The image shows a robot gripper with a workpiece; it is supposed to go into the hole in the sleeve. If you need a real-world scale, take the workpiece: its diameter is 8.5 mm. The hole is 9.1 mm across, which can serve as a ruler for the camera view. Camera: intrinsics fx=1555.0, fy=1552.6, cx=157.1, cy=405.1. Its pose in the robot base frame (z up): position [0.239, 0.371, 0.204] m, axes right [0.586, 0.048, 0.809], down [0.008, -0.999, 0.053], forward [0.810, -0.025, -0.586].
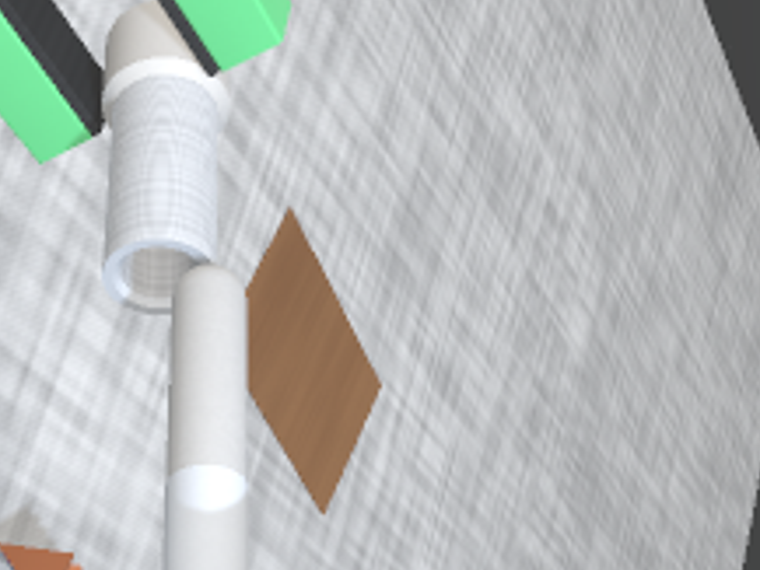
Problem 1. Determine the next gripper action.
Shift the workpiece 6 mm left and 2 mm away from the camera. Then slide it straight in.

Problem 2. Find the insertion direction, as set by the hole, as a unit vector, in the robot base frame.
[0.50, 0.79, -0.37]

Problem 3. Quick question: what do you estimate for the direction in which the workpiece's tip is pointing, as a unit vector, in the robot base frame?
[0.50, 0.79, -0.37]

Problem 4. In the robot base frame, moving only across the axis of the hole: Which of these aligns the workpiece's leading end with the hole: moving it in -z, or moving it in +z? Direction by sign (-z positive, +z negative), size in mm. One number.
6

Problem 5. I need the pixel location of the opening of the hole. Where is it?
[159, 278]

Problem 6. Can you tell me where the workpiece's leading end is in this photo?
[209, 274]

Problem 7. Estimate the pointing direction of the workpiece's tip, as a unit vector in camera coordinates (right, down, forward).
[0.03, -0.80, 0.60]

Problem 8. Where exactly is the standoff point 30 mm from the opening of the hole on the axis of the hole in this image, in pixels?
[151, 492]

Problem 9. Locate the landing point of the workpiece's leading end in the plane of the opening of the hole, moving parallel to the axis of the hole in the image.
[209, 266]

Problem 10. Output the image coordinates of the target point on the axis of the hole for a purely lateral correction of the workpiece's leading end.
[159, 285]

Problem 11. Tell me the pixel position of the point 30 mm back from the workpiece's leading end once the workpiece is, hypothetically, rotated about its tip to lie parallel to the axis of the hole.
[206, 491]
